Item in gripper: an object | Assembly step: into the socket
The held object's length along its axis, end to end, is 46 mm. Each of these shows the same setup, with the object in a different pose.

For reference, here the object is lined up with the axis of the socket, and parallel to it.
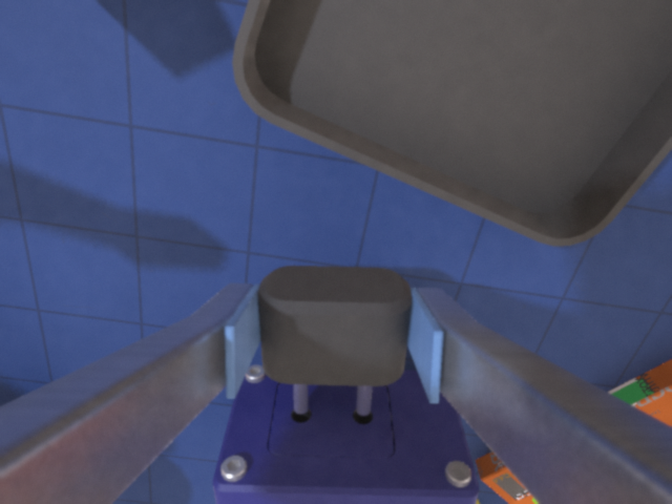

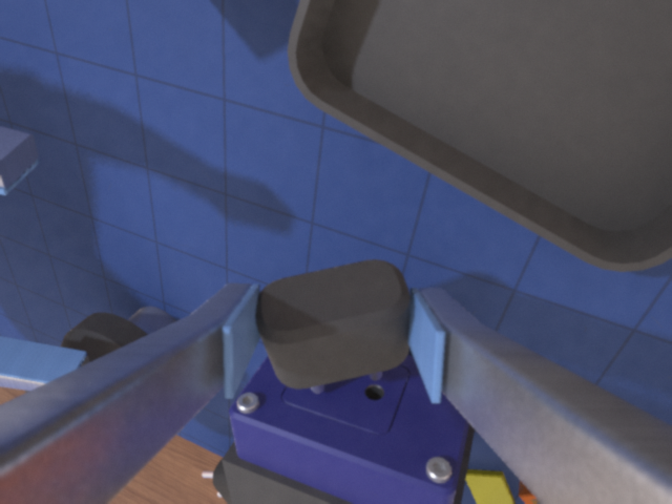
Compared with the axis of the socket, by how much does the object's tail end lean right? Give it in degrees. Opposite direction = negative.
-5
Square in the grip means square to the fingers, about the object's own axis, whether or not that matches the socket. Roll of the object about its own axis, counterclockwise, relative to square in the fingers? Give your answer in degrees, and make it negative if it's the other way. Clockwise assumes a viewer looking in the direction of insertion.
12
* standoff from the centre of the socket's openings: 0.38 cm
